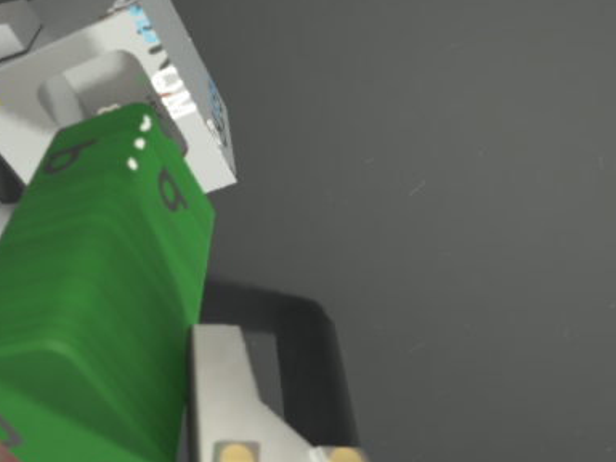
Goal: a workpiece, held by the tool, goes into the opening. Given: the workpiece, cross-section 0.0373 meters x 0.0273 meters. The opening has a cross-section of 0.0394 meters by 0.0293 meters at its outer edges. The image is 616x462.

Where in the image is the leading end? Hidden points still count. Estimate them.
(135, 175)
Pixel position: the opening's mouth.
(114, 123)
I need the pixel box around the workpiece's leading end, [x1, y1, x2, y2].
[52, 99, 215, 239]
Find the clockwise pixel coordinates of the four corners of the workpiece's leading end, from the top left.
(52, 133), (147, 99), (215, 216), (125, 239)
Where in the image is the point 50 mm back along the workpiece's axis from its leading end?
(77, 355)
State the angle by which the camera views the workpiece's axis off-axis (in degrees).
41 degrees
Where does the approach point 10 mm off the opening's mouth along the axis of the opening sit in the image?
(112, 146)
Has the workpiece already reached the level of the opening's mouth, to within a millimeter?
No
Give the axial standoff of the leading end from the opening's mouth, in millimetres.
24 mm
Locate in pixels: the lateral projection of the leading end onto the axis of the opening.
(108, 181)
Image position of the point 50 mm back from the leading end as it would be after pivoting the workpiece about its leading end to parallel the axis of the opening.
(126, 364)
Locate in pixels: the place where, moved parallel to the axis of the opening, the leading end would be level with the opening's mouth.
(138, 117)
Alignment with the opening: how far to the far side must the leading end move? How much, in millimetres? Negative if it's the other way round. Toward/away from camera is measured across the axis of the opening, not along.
2
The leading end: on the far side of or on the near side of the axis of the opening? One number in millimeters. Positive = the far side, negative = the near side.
-2
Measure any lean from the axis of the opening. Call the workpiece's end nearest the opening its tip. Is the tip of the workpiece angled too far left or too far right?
Too far right
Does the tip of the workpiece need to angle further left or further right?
Further left
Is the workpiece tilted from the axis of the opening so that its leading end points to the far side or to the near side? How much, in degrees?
Far side, 1 degree
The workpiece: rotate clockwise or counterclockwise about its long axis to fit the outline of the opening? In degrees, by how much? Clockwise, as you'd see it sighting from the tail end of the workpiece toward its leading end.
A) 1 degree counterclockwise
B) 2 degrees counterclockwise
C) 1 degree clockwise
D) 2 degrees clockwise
D
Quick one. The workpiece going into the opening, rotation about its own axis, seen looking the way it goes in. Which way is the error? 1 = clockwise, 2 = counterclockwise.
2
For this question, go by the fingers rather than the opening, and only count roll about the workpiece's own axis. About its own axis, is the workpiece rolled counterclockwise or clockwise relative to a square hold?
Counterclockwise
